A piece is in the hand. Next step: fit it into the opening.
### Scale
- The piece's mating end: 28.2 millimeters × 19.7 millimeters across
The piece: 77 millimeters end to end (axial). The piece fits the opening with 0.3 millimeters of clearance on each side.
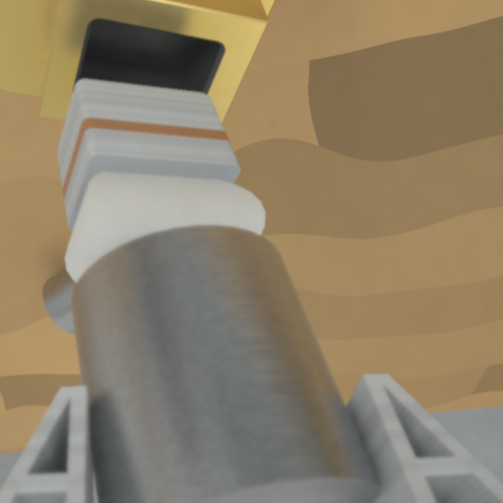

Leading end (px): (131, 122)
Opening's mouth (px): (147, 72)
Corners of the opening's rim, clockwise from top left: (93, 21), (223, 46), (193, 117), (75, 97)
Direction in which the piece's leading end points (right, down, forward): [-0.17, -0.72, 0.67]
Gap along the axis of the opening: 17 mm
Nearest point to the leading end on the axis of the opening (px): (152, 121)
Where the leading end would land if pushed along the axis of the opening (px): (128, 73)
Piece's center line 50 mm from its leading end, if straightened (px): (147, 335)
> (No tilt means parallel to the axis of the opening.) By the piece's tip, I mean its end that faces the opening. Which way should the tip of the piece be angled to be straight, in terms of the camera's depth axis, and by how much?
Away from the camera, 2°
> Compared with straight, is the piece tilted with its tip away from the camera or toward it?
It's tilted with its tip toward the camera.
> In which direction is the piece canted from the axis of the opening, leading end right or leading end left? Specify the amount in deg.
Left, 8°
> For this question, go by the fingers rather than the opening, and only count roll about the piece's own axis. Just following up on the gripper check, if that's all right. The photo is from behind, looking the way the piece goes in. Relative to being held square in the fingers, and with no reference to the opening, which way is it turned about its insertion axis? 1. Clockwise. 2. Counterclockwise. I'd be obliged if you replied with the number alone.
1
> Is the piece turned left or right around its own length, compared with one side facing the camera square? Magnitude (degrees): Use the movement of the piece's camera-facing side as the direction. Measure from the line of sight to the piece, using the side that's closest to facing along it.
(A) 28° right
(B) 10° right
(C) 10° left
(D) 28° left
A
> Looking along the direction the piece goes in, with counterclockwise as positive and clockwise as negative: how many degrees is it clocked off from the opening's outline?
-2°
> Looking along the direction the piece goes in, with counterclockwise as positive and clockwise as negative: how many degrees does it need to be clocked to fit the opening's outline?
2°
